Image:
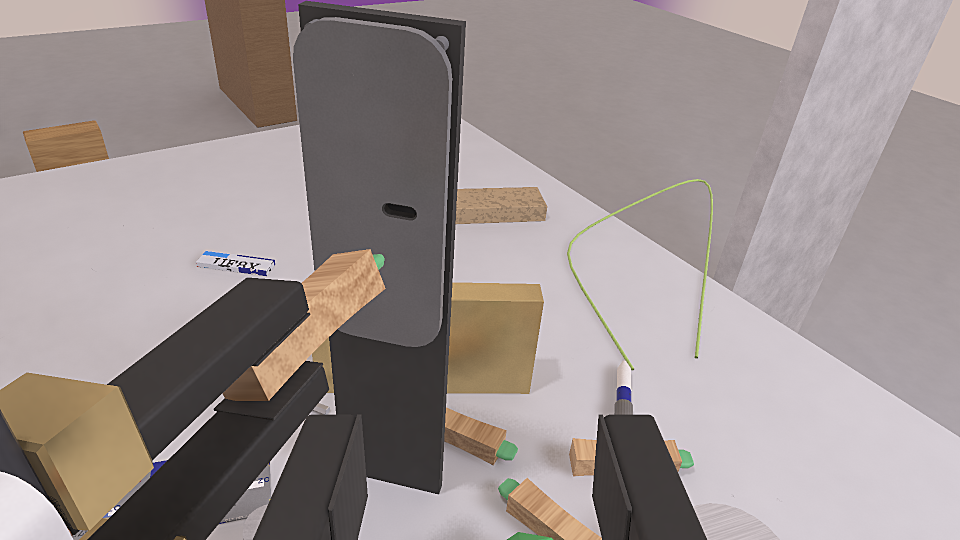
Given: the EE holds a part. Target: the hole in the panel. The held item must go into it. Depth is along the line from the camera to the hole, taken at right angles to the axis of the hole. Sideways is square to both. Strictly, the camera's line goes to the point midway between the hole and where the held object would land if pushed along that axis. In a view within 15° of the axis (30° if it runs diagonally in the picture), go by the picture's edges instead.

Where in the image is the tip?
(373, 258)

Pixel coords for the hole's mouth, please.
(399, 211)

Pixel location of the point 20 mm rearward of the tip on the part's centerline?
(342, 285)

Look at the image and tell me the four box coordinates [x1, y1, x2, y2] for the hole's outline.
[383, 204, 415, 219]

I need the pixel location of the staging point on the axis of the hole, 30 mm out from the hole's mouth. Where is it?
(371, 253)

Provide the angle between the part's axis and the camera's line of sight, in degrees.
42

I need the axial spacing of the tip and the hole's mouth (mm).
28.6

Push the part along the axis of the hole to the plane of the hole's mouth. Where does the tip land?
(399, 219)

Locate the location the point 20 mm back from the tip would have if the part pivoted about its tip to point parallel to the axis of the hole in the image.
(351, 292)

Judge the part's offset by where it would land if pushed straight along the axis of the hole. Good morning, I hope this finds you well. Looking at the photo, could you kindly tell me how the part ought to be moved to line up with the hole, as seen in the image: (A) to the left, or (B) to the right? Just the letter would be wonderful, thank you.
A

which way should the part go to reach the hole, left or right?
left

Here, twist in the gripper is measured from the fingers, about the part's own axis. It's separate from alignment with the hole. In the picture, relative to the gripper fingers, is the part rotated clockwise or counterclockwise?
It's rotated counterclockwise.

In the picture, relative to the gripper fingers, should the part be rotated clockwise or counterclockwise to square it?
It should be rotated clockwise.

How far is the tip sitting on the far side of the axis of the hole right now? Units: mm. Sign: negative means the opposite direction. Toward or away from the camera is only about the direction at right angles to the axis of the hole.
2.7

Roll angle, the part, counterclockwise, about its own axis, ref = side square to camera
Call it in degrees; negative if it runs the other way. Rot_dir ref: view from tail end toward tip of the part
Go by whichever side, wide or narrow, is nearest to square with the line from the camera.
-26

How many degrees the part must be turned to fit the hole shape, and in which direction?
23° clockwise
